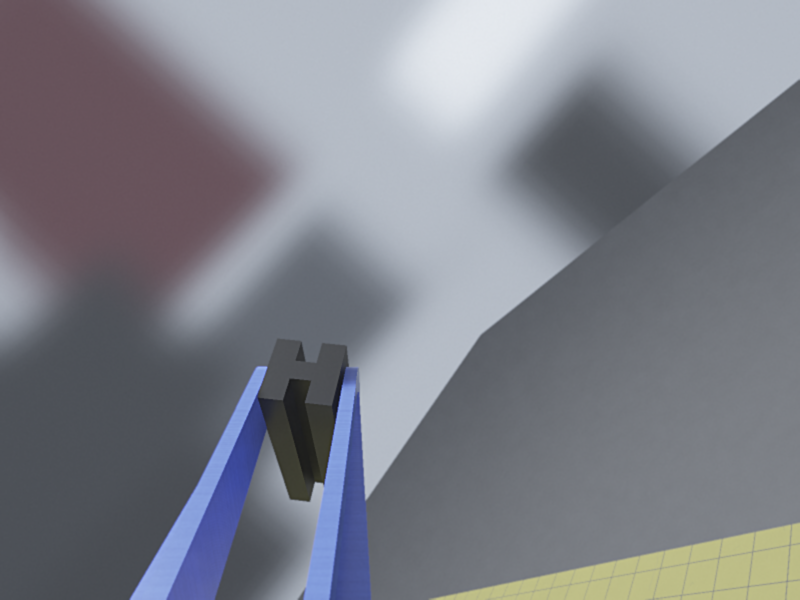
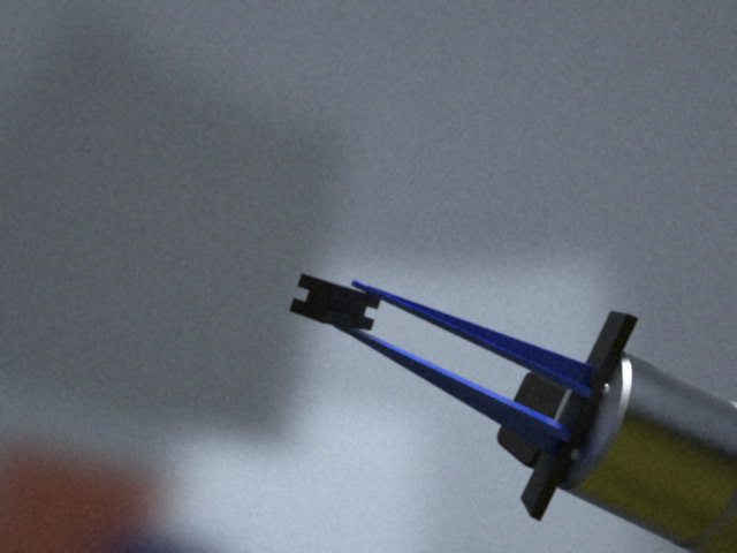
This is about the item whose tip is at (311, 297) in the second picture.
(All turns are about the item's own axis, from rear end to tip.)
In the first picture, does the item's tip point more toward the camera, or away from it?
Away
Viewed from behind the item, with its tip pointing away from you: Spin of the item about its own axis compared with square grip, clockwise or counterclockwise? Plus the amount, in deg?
8° clockwise
